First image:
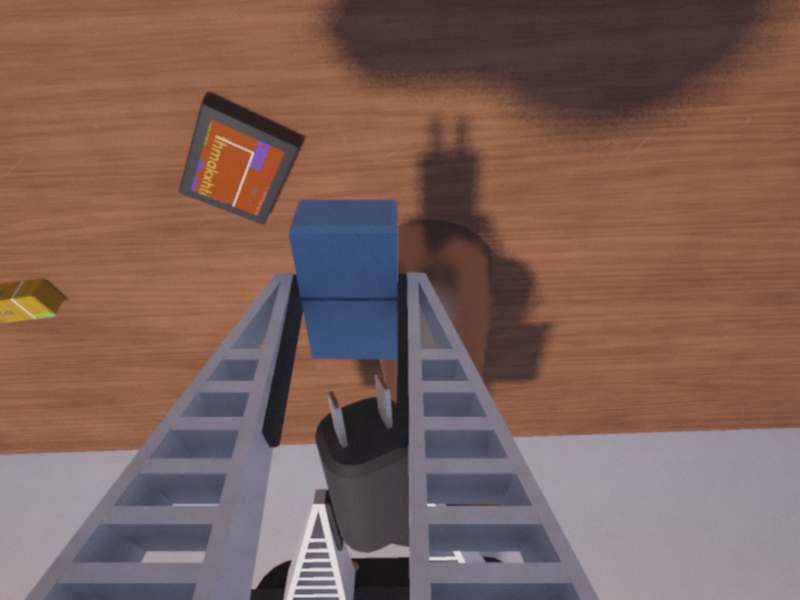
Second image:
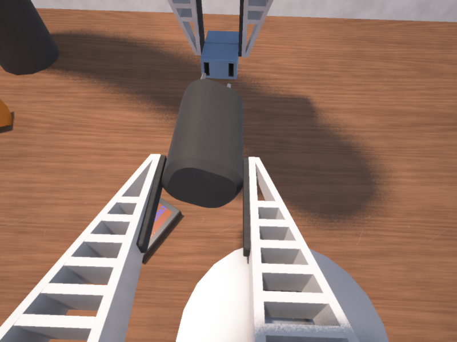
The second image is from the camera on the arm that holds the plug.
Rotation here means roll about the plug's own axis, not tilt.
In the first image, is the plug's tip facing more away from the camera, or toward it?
Toward

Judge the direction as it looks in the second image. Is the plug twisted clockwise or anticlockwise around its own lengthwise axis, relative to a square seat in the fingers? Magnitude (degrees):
24° clockwise
